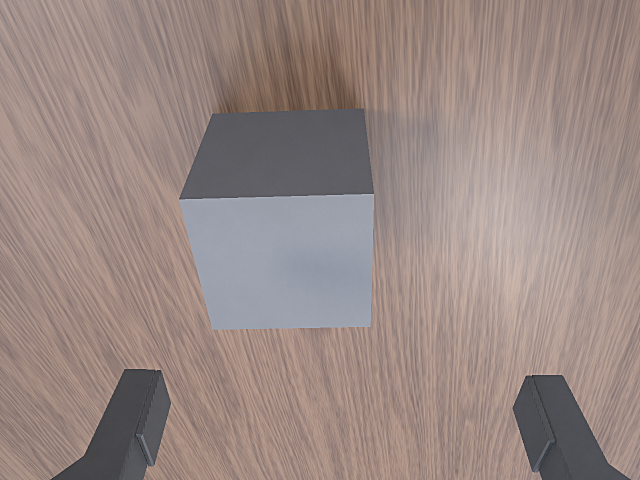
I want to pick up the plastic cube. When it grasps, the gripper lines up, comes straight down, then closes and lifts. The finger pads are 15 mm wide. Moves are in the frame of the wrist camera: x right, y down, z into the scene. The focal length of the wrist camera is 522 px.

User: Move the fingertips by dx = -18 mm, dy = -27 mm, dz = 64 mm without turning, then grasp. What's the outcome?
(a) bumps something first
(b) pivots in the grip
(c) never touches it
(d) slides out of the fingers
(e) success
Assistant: e
